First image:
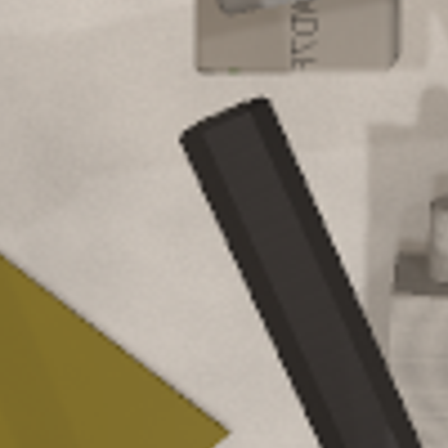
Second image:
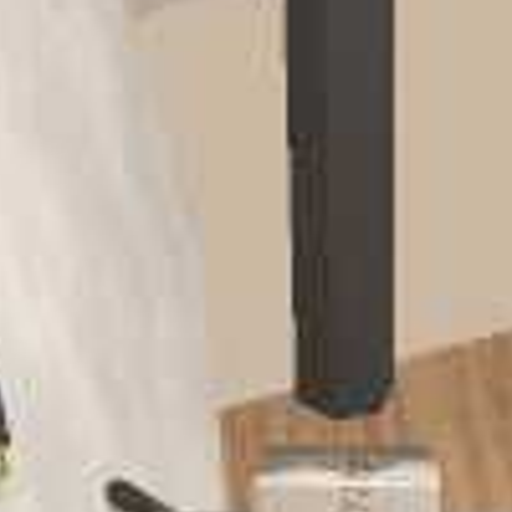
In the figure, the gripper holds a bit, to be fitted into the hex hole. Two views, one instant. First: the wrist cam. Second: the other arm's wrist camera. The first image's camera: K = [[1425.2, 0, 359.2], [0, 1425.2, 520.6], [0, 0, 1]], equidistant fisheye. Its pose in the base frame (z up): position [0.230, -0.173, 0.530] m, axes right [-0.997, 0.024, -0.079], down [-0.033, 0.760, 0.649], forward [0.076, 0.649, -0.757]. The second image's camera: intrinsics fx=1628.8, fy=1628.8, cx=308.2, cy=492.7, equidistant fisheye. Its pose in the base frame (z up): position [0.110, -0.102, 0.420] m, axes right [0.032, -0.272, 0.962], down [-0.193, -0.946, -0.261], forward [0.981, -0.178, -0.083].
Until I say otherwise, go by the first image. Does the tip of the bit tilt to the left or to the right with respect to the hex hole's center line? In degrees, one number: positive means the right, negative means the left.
-23

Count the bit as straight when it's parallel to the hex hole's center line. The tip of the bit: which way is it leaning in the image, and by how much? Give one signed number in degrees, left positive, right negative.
23°

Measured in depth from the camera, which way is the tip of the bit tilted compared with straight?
Away from the camera

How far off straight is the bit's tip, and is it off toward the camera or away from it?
2°, away from the camera

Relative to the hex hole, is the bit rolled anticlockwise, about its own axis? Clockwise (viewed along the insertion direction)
no

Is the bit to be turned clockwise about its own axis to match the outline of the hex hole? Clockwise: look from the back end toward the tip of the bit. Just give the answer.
no

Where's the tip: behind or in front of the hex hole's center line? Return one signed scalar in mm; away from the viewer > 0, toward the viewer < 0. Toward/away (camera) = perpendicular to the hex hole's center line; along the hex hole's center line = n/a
1.4

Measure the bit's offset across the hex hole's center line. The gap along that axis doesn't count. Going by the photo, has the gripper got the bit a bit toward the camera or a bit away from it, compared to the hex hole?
A bit away from the camera, 1.4 mm.

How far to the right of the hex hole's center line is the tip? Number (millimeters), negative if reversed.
-7.3
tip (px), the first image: (221, 113)
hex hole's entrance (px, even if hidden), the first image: (302, 64)
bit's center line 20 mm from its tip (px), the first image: (309, 308)
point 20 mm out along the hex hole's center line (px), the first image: (304, 280)
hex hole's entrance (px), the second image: (346, 462)
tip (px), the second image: (344, 398)
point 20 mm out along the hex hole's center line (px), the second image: (350, 226)
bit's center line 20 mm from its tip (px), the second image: (342, 191)
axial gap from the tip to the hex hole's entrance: 4.5 mm
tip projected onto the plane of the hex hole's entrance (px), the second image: (344, 448)
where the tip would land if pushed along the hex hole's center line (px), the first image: (220, 65)

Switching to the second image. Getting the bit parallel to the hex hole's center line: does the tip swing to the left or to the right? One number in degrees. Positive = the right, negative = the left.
-1

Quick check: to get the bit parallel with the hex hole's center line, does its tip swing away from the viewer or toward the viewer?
toward

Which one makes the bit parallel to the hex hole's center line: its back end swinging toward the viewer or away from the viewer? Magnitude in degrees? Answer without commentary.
23° away
